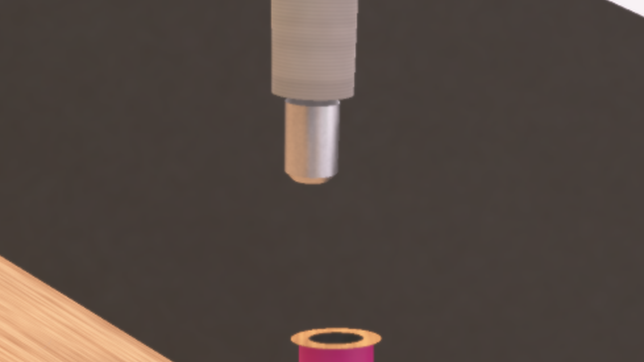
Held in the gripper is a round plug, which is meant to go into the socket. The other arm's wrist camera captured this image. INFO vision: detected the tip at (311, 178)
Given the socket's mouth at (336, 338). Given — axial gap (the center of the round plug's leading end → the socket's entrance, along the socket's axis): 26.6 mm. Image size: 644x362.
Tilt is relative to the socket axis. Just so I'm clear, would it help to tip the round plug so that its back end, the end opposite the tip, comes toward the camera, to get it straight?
No

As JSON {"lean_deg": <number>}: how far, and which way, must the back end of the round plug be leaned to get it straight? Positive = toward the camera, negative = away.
{"lean_deg": -15}

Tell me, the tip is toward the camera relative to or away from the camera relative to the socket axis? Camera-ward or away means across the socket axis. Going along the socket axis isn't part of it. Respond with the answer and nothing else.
away

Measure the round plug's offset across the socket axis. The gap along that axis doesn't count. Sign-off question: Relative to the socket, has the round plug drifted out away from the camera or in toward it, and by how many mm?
Out away from the camera, 5 mm

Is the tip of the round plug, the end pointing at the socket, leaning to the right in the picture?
No

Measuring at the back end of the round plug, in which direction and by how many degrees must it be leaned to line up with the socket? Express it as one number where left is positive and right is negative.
+2°

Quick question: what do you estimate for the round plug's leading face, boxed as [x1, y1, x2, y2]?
[292, 173, 329, 183]

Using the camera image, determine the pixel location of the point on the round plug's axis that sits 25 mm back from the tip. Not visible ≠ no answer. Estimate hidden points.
(314, 18)

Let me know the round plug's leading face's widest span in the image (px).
37 px

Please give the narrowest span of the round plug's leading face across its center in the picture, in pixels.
10 px

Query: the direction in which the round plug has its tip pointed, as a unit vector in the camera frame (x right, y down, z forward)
[-0.04, 0.89, 0.46]

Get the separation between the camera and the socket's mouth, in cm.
12.8 cm

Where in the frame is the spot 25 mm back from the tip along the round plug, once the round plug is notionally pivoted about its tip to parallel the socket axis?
(309, 20)

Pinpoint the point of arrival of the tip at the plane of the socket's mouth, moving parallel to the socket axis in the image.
(312, 331)

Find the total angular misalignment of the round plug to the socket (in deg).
15°
